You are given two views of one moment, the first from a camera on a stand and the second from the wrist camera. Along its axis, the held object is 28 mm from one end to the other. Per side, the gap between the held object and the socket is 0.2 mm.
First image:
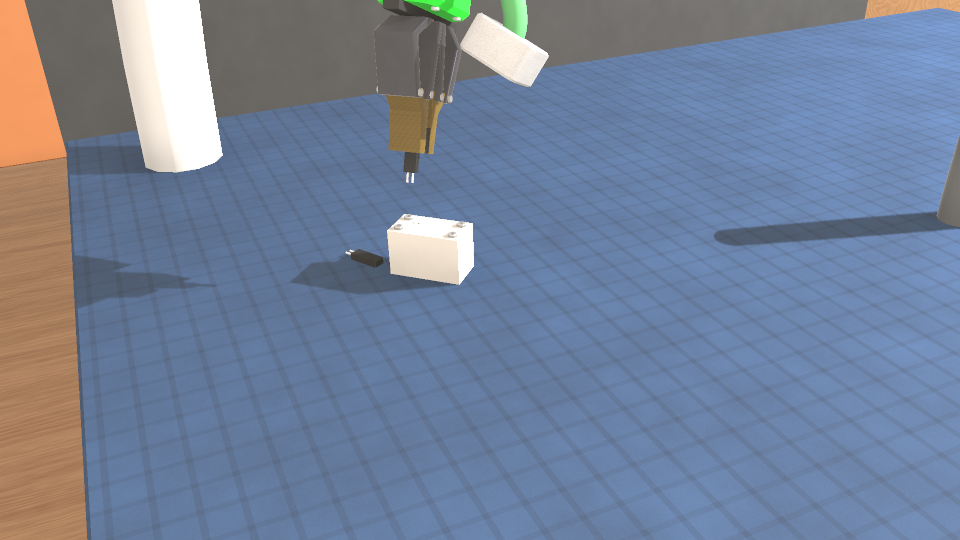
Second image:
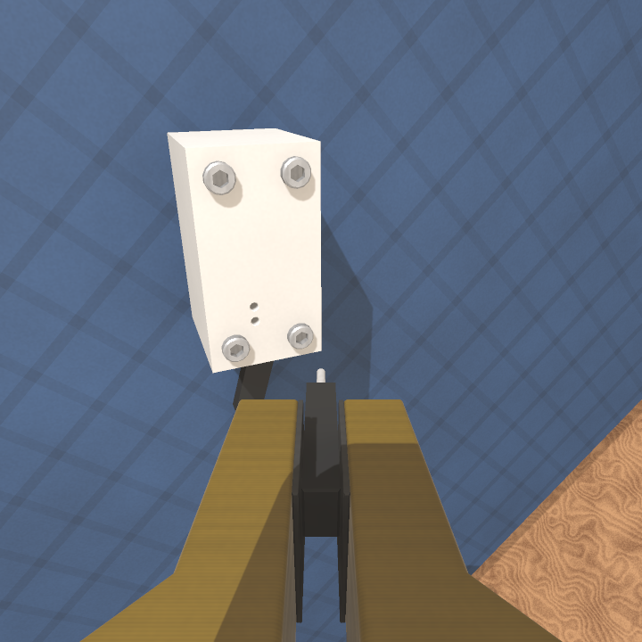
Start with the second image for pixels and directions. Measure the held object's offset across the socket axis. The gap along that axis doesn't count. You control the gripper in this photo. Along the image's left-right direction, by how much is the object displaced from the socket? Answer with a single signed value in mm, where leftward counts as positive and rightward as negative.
-3.9 mm

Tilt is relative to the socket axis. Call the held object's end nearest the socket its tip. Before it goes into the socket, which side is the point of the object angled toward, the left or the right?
It's angled toward the right.
